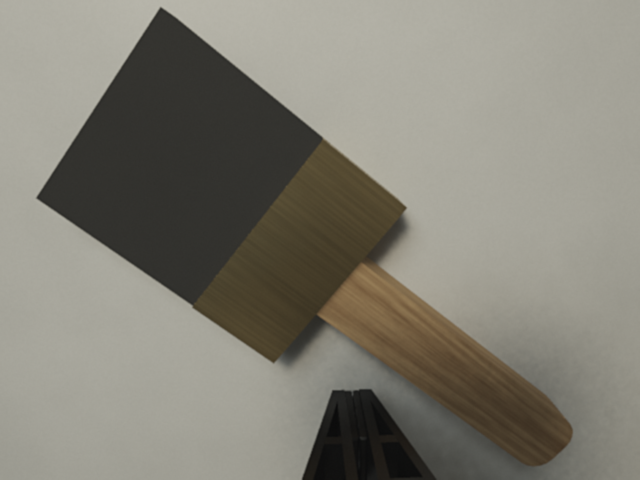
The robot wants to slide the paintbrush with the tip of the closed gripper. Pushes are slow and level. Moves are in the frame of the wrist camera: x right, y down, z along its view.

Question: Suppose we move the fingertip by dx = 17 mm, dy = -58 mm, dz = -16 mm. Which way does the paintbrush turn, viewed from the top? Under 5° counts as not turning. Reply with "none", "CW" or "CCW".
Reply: CCW
